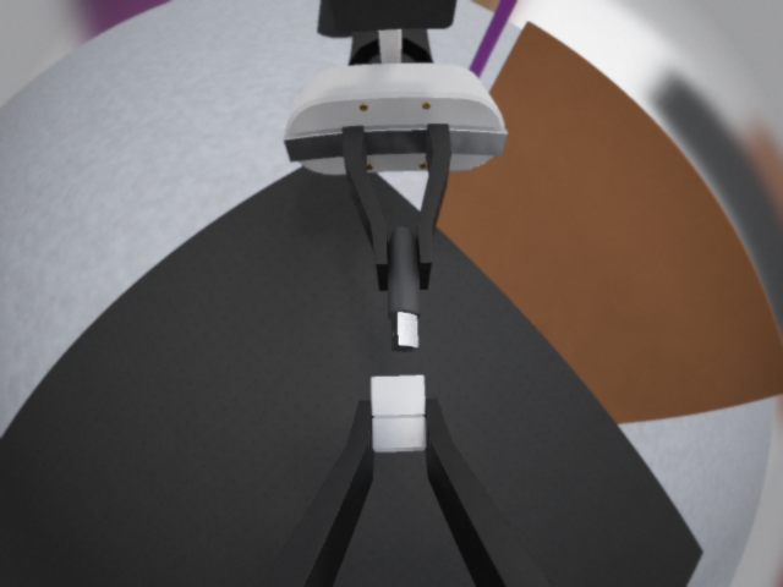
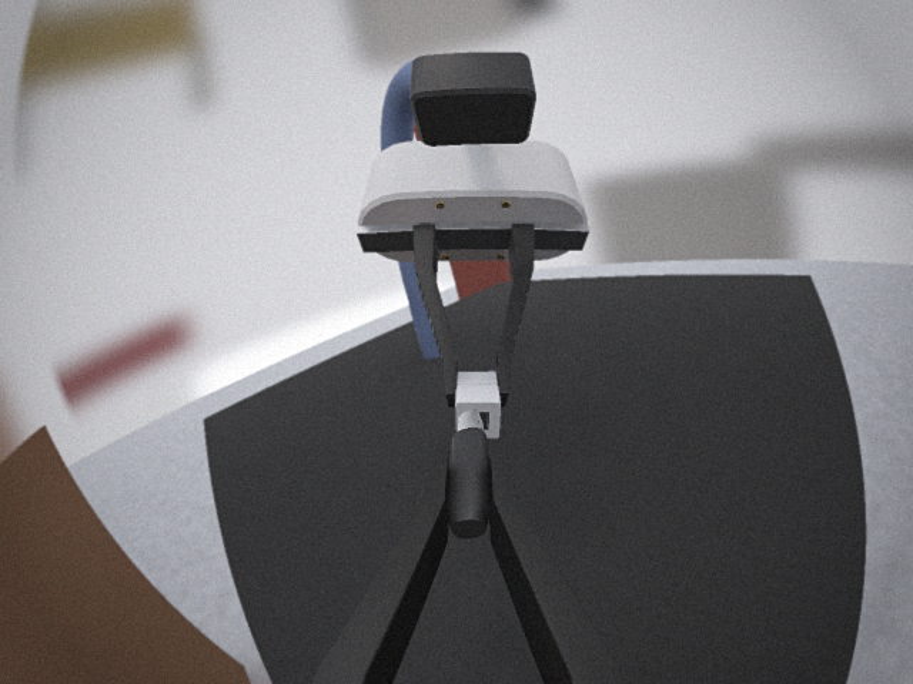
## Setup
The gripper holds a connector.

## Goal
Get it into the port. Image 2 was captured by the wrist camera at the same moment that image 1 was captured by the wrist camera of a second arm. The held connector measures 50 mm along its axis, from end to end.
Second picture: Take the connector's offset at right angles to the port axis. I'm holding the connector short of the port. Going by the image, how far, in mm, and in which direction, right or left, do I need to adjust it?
2.7 mm, right
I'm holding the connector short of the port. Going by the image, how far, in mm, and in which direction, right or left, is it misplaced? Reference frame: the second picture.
2.7 mm, left
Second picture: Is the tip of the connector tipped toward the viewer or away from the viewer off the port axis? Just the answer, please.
away
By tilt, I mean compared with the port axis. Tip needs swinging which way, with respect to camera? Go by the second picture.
Toward the camera.
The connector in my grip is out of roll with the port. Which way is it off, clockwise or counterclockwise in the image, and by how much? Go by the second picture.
Counterclockwise, by 18°.
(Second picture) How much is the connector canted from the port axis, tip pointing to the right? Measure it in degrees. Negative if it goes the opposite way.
1
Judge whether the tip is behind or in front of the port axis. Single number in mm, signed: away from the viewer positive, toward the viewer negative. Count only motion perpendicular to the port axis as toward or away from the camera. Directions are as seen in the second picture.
-8.7
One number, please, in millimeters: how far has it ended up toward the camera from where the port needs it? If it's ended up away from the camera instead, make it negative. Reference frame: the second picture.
+8.7 mm
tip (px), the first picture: x=405, y=348
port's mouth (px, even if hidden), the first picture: x=397, y=382
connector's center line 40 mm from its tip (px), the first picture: x=402, y=252
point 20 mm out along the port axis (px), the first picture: x=396, y=331
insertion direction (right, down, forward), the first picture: [0.02, 0.88, -0.48]
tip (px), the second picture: x=470, y=419
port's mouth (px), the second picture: x=478, y=421
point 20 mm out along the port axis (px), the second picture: x=479, y=455
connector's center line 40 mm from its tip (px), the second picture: x=468, y=501
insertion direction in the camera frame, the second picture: [0.03, -0.43, 0.90]
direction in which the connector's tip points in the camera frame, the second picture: [0.04, -0.40, 0.92]
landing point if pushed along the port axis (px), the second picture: x=470, y=403
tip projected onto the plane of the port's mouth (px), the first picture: x=406, y=376
